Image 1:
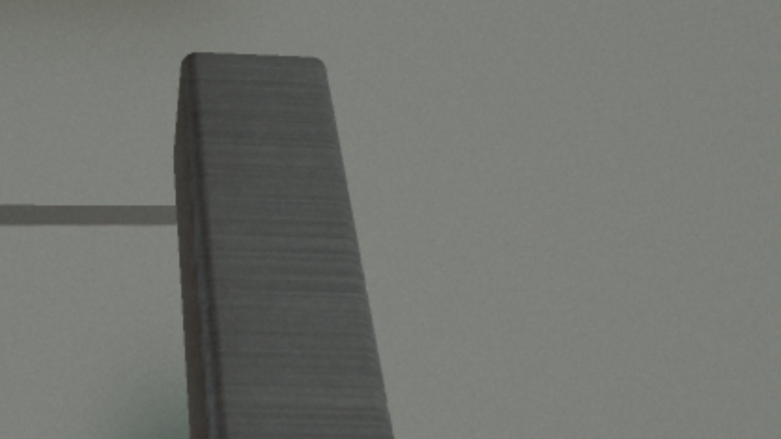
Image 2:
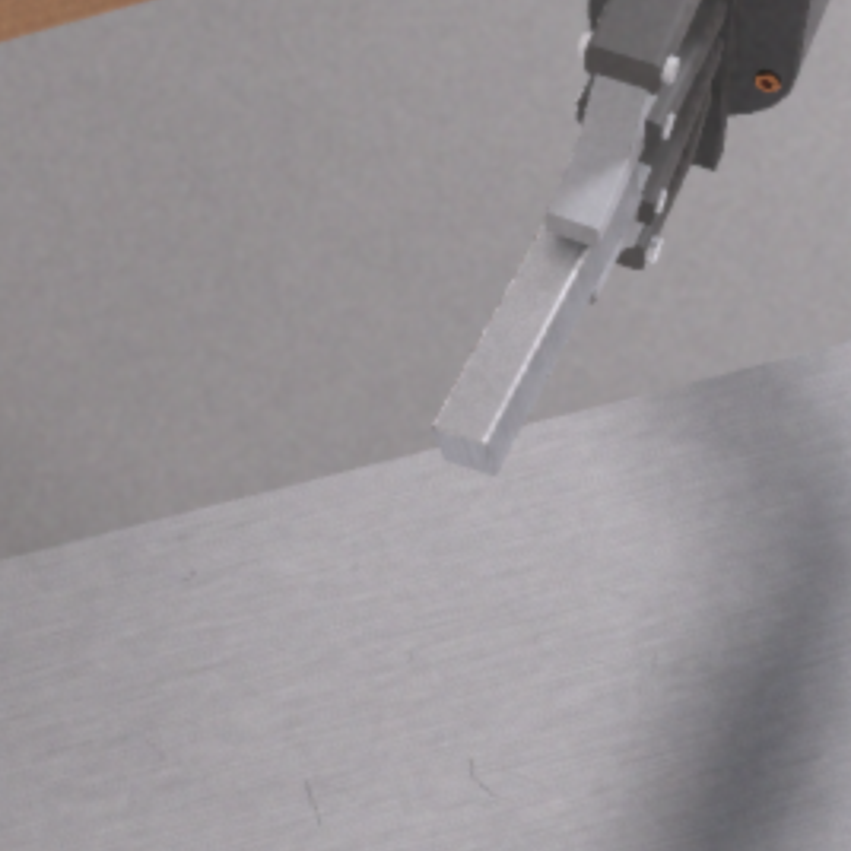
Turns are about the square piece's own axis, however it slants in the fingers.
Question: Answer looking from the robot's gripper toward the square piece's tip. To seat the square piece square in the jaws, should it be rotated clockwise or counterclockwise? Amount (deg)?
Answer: counterclockwise, 11 degrees
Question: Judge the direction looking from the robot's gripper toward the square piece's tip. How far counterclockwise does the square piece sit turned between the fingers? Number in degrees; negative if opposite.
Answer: -11
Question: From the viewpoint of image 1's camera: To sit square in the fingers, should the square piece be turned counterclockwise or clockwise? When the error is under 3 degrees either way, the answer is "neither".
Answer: counterclockwise
